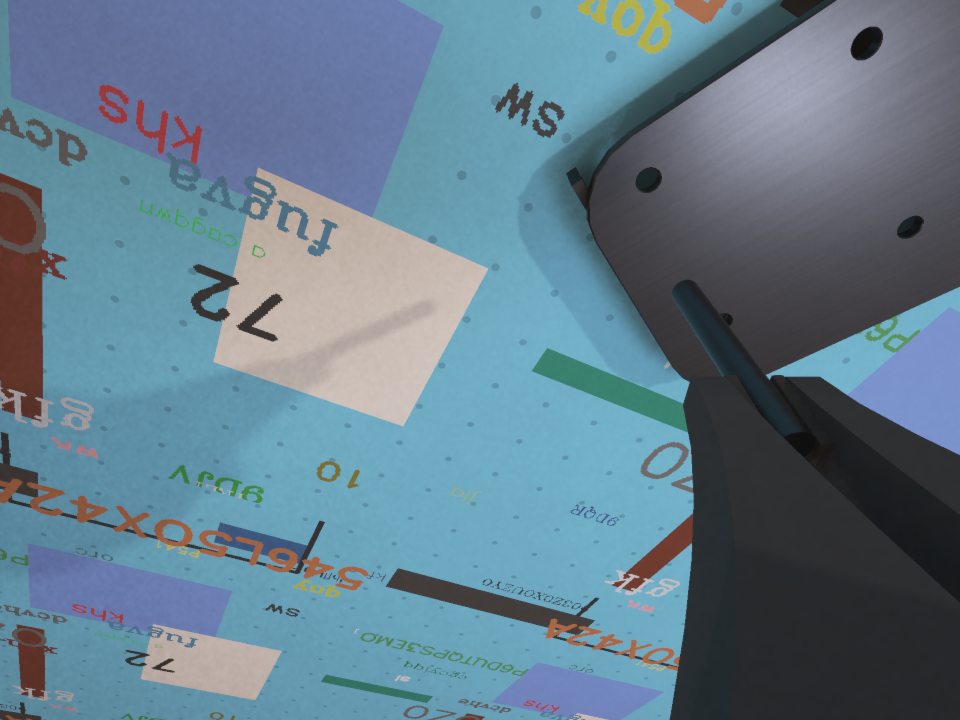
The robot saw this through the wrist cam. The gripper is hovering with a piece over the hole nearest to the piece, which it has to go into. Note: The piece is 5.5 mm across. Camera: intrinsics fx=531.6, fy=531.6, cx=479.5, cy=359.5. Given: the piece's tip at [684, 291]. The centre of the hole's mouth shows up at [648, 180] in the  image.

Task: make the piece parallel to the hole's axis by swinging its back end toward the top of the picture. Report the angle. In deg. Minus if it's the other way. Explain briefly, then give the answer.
Tip at [684, 291]
30 mm back along its center line: [743, 375]
If it were straight, that would be at [741, 380]
The difference has a component of 5.4 px toward the top of the picture
At about 5.1 px/mm, that's 5.4 / 5.1 = 1.1 mm
Its back end leans asin(1.1 / 30) = 2° that way, so its tip points toward the bottom of the picture
Answer: -2

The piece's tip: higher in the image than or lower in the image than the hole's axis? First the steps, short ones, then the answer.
Tip at [684, 291], hole at [648, 180]
Gap along the axis ≈ 33.3 mm
Pushed straight in, it lands at [645, 229]
Its miss has a component of 49.8 px toward the bottom of the picture
Scale that way ≈ 3.92 px/mm
Offset = 49.8 / 3.92 = 12.7 mm
Answer: lower
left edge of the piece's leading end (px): [671, 291]
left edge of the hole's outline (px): [636, 180]
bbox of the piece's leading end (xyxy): [671, 279, 698, 303]
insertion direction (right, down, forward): [0.00, -0.59, 0.81]
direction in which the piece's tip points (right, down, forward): [0.00, -0.56, 0.83]
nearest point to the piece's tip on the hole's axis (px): [692, 234]
